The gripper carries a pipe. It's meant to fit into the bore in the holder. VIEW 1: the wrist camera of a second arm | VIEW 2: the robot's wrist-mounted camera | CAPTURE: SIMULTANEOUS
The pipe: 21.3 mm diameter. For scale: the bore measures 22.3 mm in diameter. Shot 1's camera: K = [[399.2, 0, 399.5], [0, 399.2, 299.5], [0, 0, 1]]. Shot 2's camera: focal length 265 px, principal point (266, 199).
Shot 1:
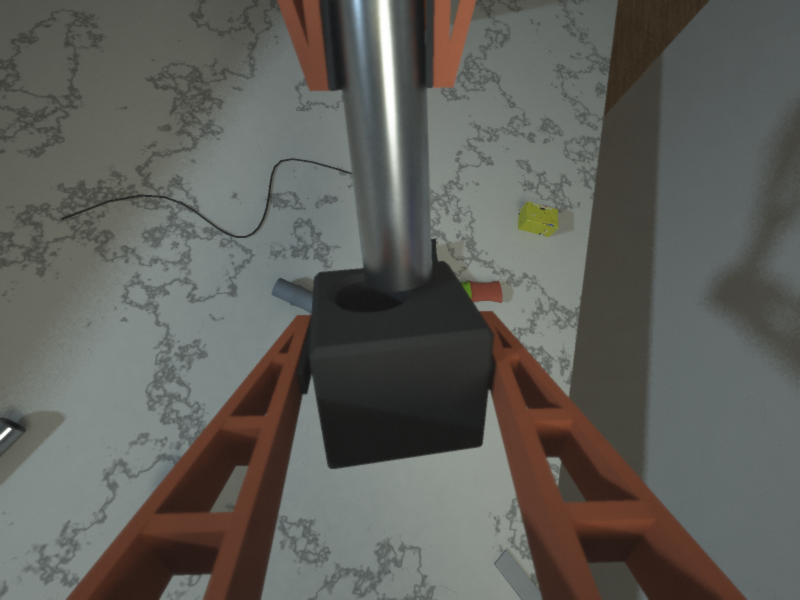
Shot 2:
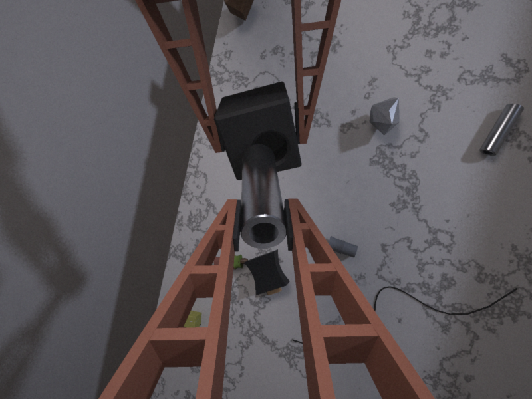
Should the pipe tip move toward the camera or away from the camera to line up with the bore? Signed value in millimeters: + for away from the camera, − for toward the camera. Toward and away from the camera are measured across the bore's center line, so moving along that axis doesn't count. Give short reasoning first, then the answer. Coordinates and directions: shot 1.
Shot 1: tip at (398, 275), bore at (370, 290)
Shot 2: tip at (258, 158), bore at (270, 149)
Let g be the gap along the axis, d the offset away from shot 1's camera, and s the offset to the right in shot 1
s ≈ 8.8 mm
In shot 1 it looks 4.1 mm out along the axis: 0.89 g + 0.46 d - 0.02 s = 4.1
In shot 2 it looks 5.5 mm out along the axis: 0.45 g + 0.89 d + 0.06 s = 5.5
Solving: g = 2.6 mm, d = 4.3 mm
=> -4.3
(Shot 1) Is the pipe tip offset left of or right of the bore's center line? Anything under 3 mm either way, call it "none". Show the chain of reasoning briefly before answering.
Tip at (398, 275), bore at (370, 290)
Gap along the axis ≈ 2.5 mm
Pushed straight in, it lands at (398, 282)
Its miss has a component of 28.2 px right
Scale that way ≈ 3.2 px/mm
Offset = 28.2 / 3.2 = 8.8 mm
=> right
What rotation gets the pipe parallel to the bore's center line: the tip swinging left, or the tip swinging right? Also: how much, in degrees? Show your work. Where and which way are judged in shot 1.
Tip at (398, 275)
50 mm back along its center line: (385, 98)
If it were straight, that would be at (392, 97)
The difference has a component of 7.4 px left
At about 3.94 px/mm, that's 7.4 / 3.94 = 1.9 mm
Its rear end leans asin(1.9 / 50) = 2° that way, so its tip points right
=> left, 2 deg
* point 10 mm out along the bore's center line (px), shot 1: (368, 260)
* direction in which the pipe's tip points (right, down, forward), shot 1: [0.06, 0.87, 0.49]
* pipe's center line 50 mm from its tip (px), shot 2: (261, 205)
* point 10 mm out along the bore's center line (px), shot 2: (271, 156)
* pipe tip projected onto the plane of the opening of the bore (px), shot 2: (258, 157)
